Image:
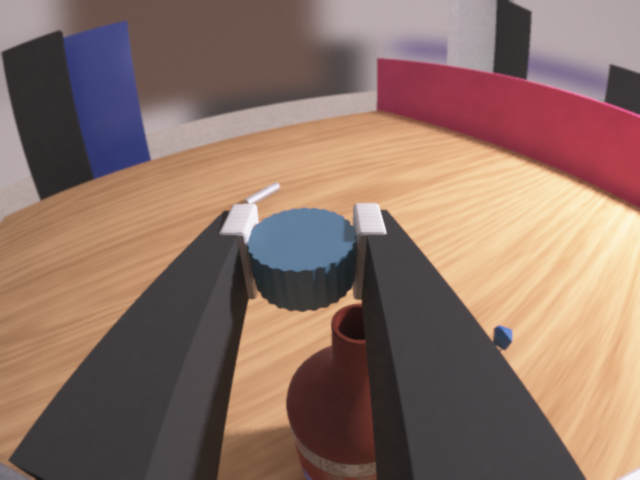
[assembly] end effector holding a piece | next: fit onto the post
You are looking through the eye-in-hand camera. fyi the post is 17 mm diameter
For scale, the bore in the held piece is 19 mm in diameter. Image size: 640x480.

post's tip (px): (359, 322)
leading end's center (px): (305, 274)
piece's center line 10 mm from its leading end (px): (301, 241)
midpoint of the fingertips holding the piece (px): (305, 236)
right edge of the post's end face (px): (387, 321)
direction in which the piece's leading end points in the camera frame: [0.04, 0.80, 0.61]
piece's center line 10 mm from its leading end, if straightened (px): (302, 240)
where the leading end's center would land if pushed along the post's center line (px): (310, 335)

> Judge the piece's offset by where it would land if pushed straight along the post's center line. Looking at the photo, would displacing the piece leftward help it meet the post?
No

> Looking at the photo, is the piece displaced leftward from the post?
Yes

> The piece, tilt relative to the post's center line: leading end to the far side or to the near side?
far side

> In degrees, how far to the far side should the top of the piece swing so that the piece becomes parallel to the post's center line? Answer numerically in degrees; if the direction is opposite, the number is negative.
+3

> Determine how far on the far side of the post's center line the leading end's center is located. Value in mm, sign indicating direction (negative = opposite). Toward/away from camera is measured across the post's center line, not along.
-4.7

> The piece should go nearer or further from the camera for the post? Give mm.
Further, 4.7 mm.
